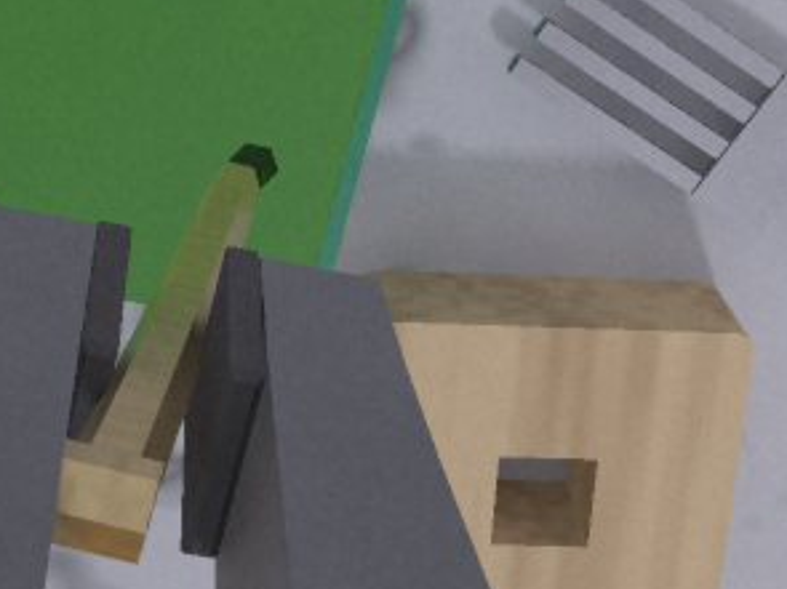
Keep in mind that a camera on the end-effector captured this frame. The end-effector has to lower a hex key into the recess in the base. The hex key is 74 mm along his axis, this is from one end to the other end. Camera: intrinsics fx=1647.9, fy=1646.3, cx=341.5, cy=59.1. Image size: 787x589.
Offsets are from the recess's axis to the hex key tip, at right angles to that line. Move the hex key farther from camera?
Yes
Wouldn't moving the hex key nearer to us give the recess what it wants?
No
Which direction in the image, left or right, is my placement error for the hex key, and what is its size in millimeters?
Left, 1.5 mm
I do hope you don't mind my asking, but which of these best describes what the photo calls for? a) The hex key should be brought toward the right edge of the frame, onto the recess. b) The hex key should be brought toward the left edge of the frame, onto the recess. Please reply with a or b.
a
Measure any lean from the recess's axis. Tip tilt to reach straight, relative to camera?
10° toward the camera.
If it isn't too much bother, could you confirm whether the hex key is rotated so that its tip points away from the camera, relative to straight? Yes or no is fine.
Yes
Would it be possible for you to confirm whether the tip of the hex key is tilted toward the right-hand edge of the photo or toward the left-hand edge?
It is tilted toward the right-hand edge.
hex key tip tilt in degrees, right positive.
4
